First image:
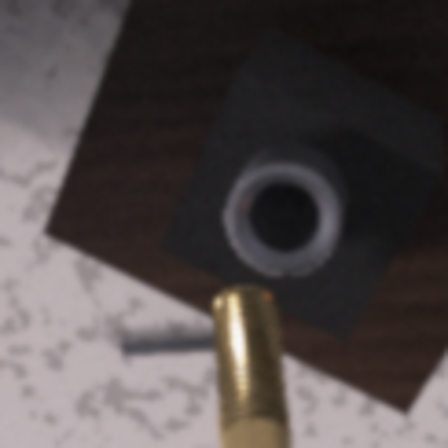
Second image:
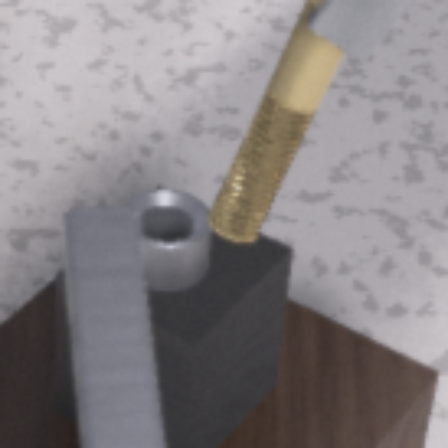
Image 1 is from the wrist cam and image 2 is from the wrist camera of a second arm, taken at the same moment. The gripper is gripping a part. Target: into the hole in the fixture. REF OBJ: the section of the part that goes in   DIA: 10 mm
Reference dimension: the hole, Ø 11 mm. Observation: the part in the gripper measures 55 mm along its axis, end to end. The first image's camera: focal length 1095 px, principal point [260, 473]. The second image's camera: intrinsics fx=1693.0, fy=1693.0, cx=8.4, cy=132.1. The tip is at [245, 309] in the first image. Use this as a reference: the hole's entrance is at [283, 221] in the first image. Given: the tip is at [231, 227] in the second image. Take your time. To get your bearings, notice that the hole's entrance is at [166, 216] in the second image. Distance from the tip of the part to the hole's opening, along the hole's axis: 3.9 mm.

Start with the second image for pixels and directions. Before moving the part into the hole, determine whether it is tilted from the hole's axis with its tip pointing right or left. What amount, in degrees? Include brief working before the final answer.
Tip at [231, 227]
30 mm back along its center line: [295, 90]
If it were straight, that would be at [244, 94]
The difference has a component of 51.3 px right
At about 5.8 px/mm, that's 51.3 / 5.8 = 8.8 mm
Its tail end leans asin(8.8 / 30) = 17° that way, so its tip points left
Final answer: left, 17 degrees

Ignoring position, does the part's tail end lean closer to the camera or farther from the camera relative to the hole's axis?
farther

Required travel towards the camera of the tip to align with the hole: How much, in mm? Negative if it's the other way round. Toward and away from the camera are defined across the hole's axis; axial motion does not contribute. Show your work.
The second image: tip at [231, 227], hole at [166, 216]
The first image: tip at [245, 309], hole at [283, 221]
Let g be the gap along the axis, d the offset away from the second image's camera, and s the offset to the right in the second image
s ≈ 12.2 mm
In the second image it looks -1.2 mm out along the axis: 0.77 g + 0.64 d - 0.02 s = -1.2
In the first image it looks -0.7 mm across the axis (right is positive): 0.91 d + 0.41 s = -0.7
Solving: g = 4.0 mm, d = -6.3 mm
Final answer: -6.3
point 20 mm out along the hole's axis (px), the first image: [265, 269]
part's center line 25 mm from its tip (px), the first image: [254, 425]
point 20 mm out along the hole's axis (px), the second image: [172, 131]
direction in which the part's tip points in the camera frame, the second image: [-0.31, 0.83, 0.47]
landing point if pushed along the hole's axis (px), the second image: [230, 243]
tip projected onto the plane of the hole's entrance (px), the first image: [249, 300]

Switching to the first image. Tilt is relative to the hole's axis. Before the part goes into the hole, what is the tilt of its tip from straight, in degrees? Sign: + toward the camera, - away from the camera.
+12°
